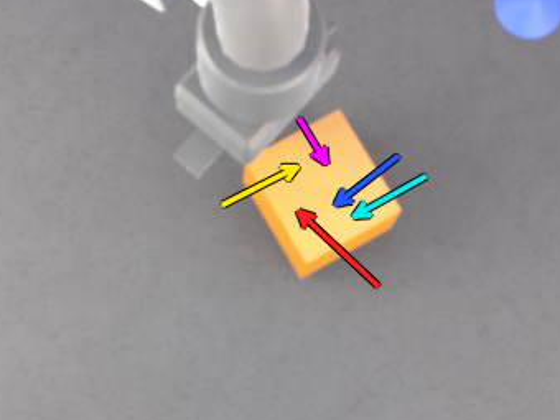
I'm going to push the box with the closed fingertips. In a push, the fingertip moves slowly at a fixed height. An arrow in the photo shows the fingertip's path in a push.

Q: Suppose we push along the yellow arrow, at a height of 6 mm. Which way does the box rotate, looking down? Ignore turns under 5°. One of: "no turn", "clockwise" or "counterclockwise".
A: clockwise
